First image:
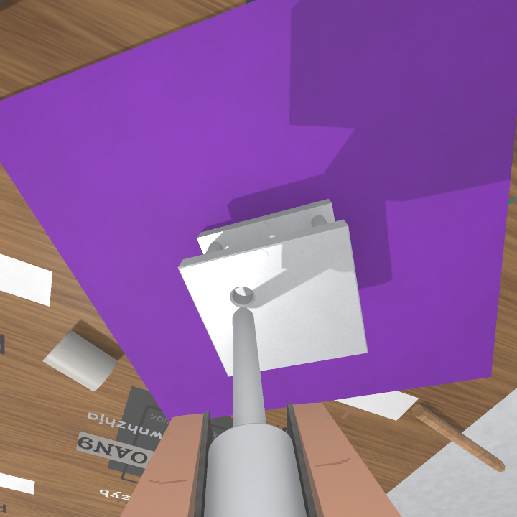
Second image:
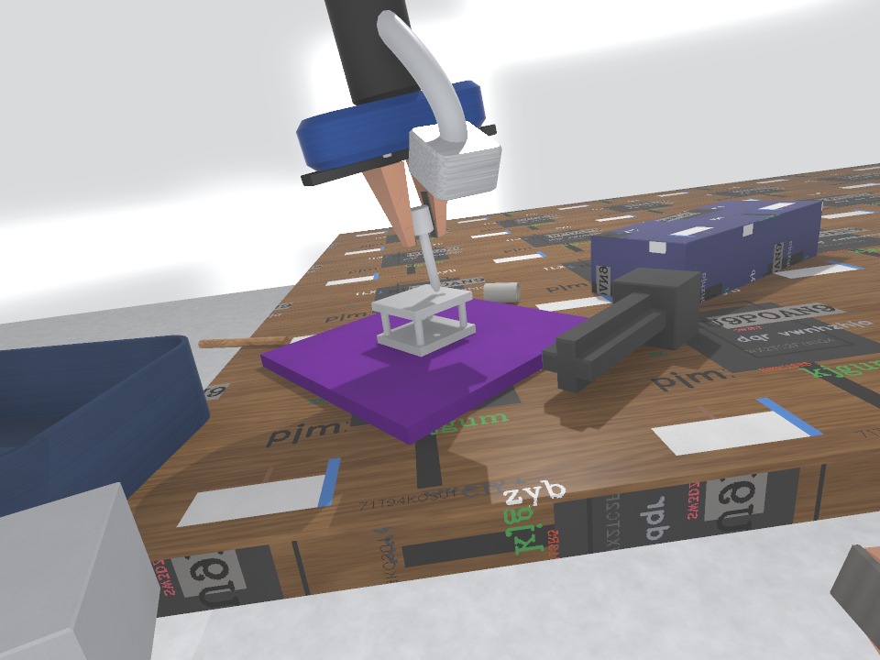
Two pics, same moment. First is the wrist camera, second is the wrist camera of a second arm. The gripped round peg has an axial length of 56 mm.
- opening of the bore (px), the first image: (242, 297)
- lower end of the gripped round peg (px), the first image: (242, 310)
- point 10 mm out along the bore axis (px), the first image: (239, 318)
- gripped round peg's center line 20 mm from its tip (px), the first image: (245, 359)
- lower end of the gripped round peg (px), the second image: (437, 291)
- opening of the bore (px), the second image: (440, 294)
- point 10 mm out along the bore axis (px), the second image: (438, 279)
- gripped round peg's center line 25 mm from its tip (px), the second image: (428, 255)
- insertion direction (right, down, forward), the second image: [0.12, 0.94, 0.31]
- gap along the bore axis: 2 mm
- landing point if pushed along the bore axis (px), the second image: (437, 293)
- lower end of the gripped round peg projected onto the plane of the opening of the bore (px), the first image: (243, 306)

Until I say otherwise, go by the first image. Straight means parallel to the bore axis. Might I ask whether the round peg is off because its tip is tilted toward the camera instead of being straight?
No

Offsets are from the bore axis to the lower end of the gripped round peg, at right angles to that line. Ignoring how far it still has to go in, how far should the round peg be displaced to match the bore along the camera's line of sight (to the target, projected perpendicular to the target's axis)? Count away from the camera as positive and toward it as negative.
-3 mm

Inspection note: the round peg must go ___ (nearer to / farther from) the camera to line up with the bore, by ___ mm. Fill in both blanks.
Nearer to, 3 mm

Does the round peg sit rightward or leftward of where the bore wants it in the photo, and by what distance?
Rightward, 1 mm

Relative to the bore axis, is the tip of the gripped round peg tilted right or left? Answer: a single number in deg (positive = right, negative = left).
-7

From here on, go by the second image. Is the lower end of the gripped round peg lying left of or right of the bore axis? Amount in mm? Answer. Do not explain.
2 mm left

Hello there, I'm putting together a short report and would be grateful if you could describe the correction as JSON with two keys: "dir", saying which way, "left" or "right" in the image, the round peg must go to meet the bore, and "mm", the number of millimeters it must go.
{"dir": "right", "mm": 2}
